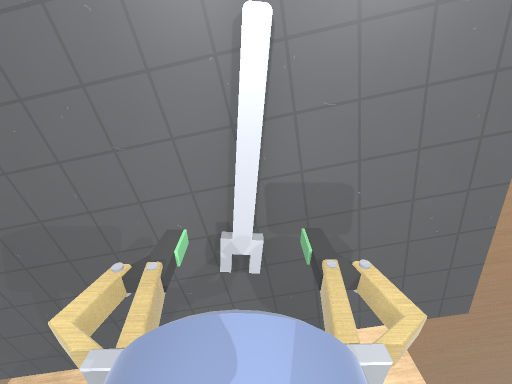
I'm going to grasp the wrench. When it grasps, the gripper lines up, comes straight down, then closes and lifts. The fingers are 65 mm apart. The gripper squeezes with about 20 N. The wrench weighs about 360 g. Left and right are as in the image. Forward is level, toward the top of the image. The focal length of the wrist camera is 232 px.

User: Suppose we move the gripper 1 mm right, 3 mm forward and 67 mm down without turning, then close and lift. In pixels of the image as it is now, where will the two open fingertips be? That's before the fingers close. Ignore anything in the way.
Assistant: [208, 183] and [287, 183]

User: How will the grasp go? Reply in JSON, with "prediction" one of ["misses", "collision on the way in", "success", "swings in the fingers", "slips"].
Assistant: {"prediction": "success"}

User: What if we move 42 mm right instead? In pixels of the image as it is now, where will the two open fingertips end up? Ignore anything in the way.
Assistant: [261, 235] and [373, 234]

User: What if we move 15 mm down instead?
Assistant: [193, 221] and [296, 220]
